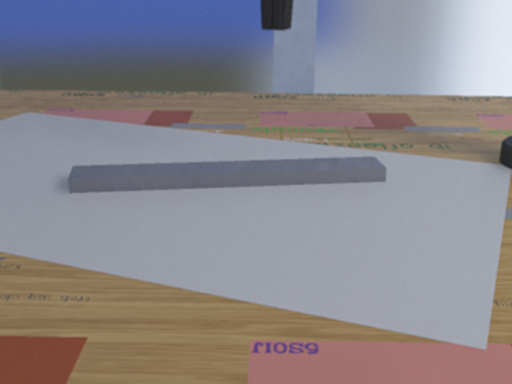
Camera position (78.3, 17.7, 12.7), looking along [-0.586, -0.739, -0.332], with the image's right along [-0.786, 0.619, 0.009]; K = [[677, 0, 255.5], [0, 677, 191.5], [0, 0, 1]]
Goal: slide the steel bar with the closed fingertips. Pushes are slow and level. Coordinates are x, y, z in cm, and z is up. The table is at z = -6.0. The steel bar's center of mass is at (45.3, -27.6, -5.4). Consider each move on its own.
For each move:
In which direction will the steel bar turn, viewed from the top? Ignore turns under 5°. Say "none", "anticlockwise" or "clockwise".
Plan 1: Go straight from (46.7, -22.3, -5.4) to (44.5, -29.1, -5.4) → anticlockwise
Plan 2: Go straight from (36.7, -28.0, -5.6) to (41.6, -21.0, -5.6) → clockwise
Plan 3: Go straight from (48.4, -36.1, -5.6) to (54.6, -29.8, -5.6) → anticlockwise
